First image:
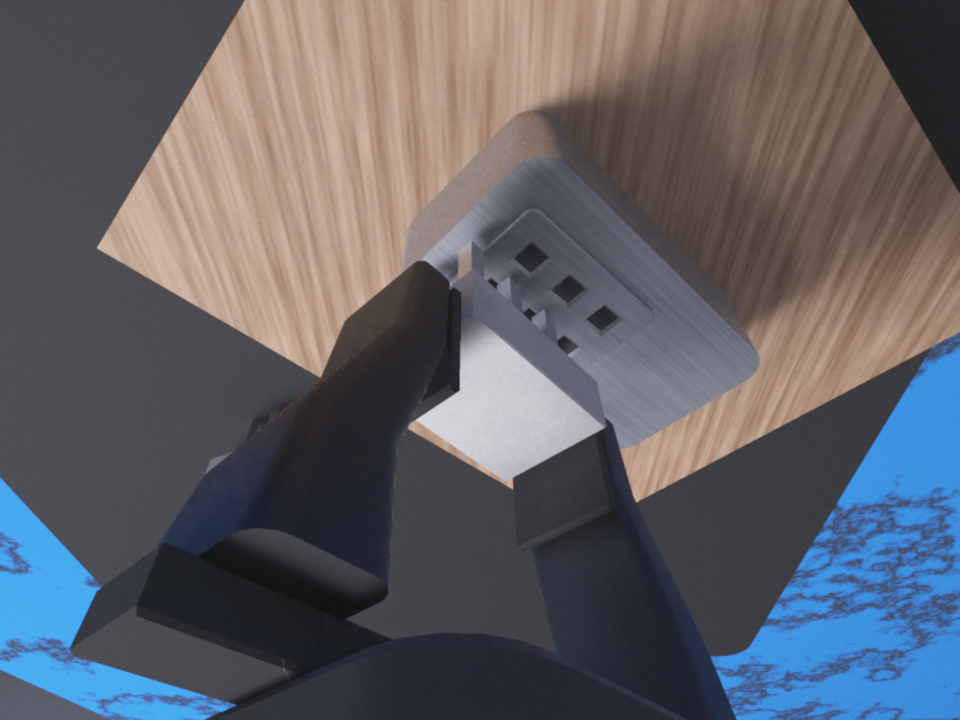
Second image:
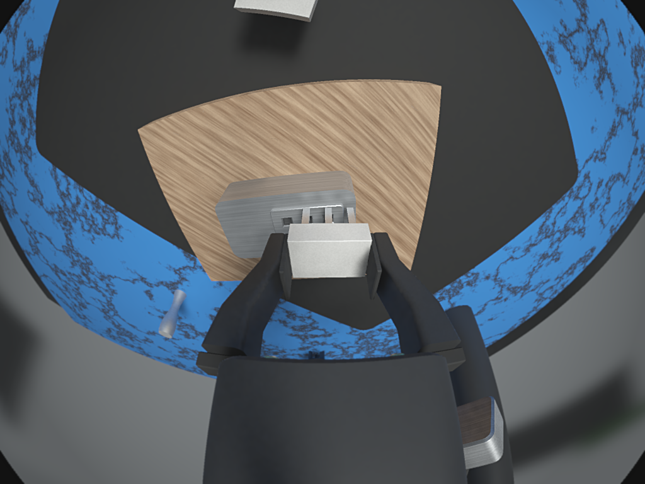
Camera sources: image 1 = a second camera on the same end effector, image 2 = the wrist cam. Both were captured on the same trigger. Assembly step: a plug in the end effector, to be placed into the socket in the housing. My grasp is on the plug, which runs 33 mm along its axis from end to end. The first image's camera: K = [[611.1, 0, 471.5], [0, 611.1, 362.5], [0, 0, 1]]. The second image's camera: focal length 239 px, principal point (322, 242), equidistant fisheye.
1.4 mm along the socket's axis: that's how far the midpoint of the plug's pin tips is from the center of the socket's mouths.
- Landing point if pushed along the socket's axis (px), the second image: (328, 217)
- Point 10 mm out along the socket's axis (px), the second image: (308, 239)
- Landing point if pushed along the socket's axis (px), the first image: (487, 297)
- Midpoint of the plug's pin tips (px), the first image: (487, 301)
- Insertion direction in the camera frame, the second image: [0.00, -0.67, 0.74]
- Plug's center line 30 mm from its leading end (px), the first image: (491, 398)
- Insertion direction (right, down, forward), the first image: [0.00, -0.67, 0.74]
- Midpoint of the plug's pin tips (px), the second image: (328, 218)
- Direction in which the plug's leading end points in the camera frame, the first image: [0.00, -0.67, 0.74]
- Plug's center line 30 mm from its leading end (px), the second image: (329, 256)
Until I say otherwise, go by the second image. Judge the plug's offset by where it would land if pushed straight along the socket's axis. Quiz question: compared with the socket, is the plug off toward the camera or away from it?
Toward it
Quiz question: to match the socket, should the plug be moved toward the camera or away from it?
Away from it
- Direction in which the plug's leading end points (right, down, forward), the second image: [0.00, -0.67, 0.74]
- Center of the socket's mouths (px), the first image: (548, 307)
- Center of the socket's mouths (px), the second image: (308, 228)
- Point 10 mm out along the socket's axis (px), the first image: (552, 335)
